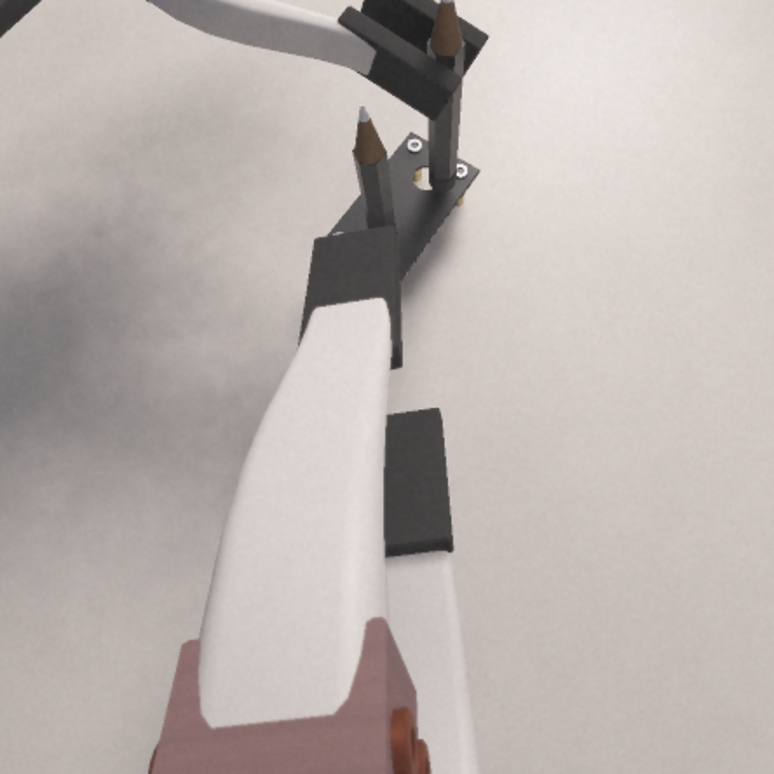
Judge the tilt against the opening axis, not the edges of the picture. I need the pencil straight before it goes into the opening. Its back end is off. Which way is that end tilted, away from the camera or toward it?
Toward the camera.
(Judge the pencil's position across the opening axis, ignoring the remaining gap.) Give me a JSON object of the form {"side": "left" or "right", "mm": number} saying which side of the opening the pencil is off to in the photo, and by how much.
{"side": "right", "mm": 5.8}
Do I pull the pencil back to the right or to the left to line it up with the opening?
left
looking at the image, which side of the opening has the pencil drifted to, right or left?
right
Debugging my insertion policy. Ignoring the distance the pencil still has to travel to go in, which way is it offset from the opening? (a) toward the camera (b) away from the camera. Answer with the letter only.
a
